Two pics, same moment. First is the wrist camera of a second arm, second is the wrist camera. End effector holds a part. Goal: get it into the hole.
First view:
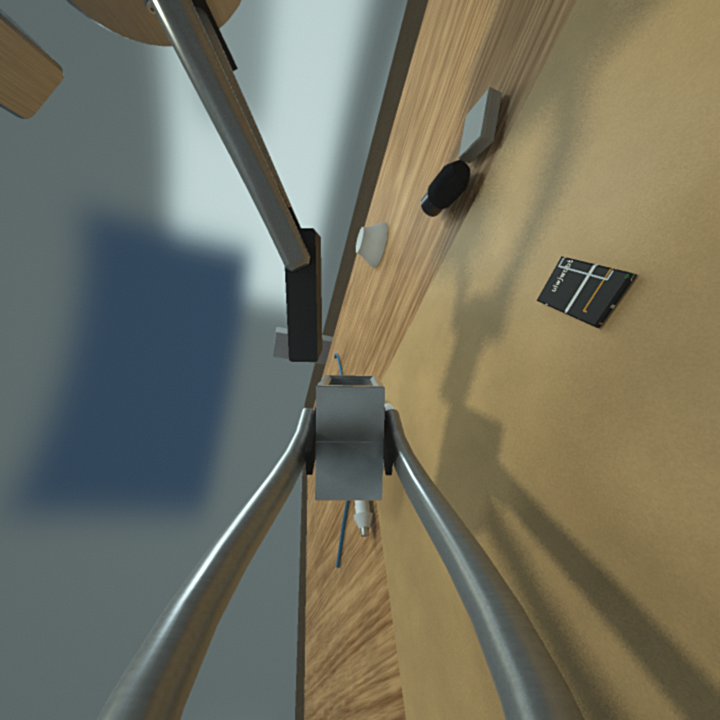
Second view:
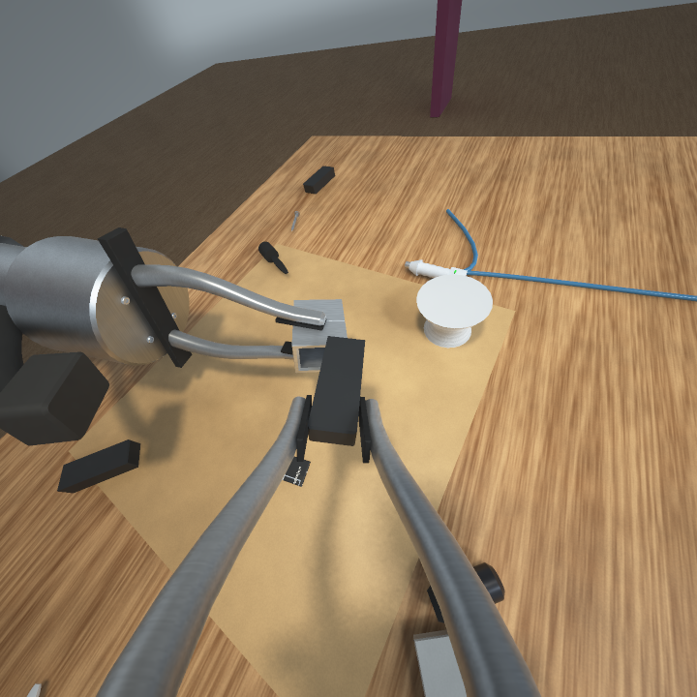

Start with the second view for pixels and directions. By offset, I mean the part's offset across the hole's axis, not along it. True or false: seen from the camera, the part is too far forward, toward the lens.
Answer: True
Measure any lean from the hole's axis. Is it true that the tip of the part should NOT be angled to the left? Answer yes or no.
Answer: no
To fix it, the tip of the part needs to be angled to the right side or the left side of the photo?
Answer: It needs to be angled to the left side.
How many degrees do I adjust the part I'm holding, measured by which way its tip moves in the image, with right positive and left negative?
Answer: -12°
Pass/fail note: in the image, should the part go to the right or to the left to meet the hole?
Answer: To the left
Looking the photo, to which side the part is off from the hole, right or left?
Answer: Right
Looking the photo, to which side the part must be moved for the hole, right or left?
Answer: Left
